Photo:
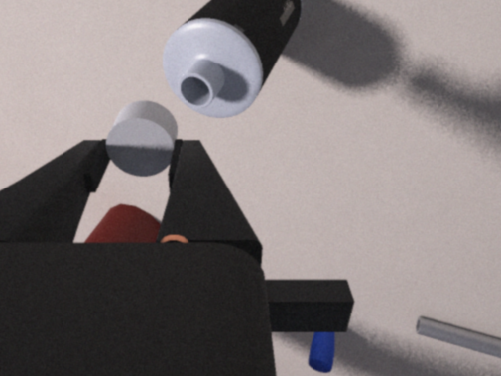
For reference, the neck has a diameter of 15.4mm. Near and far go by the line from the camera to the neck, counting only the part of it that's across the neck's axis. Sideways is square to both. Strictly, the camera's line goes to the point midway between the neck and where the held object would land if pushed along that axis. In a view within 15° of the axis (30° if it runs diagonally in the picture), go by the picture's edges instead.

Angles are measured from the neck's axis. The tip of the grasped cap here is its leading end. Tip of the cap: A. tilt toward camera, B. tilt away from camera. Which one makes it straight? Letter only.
A

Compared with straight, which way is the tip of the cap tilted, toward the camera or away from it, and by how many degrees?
Away from the camera, 18°

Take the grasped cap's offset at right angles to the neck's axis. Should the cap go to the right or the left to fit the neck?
It should go to the right.

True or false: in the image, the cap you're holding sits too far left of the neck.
True

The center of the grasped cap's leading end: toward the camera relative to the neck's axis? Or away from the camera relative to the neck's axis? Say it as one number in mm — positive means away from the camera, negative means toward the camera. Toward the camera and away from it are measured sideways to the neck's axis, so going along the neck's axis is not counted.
-0.8

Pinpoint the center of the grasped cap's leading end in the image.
[146, 128]

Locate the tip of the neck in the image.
[195, 91]

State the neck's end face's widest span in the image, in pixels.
40 px

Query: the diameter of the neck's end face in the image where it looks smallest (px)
31 px

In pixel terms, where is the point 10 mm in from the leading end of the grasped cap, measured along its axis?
[141, 143]

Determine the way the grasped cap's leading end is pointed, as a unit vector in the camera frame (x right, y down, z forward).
[0.00, -0.52, 0.86]

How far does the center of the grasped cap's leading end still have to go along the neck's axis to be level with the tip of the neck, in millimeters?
33.2 mm

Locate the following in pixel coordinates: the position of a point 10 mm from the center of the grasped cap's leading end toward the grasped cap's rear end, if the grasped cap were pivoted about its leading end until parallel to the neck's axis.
[131, 146]

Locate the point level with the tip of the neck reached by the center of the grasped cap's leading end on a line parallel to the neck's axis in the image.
[187, 82]
